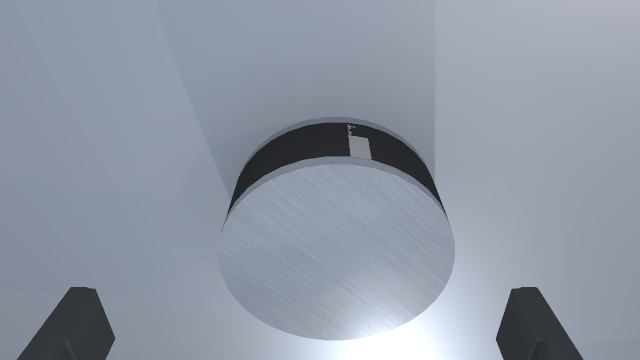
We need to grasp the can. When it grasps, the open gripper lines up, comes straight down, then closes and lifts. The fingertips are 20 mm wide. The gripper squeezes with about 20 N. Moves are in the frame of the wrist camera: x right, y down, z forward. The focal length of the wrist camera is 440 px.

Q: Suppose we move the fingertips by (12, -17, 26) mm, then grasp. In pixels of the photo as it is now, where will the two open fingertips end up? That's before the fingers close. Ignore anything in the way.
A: (181, 238) and (507, 238)

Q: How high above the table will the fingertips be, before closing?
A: 41 mm

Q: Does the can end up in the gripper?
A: No.

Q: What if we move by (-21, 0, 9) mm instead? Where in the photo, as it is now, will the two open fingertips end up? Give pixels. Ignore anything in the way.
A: (48, 303) and (416, 303)

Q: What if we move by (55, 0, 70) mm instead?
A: (312, 264) and (562, 263)

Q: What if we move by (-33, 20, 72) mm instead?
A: (110, 308) and (357, 308)

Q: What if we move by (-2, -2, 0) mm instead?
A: (100, 304) and (496, 304)

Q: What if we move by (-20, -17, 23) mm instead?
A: (78, 238) and (410, 238)

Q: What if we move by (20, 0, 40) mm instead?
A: (215, 280) and (513, 280)
